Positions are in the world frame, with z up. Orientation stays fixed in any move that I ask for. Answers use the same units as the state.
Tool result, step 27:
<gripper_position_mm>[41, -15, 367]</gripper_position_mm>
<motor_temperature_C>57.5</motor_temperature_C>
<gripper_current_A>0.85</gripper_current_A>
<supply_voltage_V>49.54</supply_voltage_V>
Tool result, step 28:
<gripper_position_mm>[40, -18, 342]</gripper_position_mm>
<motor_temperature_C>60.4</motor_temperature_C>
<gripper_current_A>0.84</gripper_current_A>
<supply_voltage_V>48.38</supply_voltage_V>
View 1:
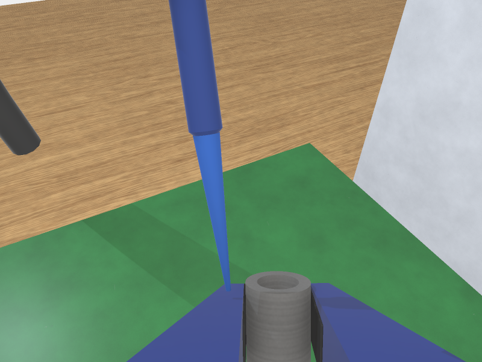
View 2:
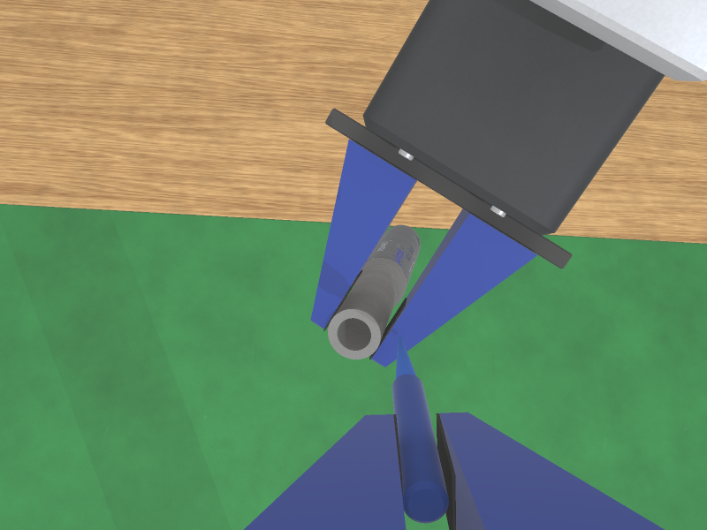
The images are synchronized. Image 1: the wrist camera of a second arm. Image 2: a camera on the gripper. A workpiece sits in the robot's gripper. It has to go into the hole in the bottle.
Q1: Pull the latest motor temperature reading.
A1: 60.4 C

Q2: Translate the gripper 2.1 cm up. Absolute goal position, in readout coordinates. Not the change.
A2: [40, -18, 363]

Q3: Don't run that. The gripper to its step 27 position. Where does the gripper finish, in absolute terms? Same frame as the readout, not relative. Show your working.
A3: Now at [40, -18, 342]
Move by [1, 3, 25]
x: 40 + 1 = 41
y: -18 + 3 = -15
z: 342 + 25 = 367
Answer: [41, -15, 367]
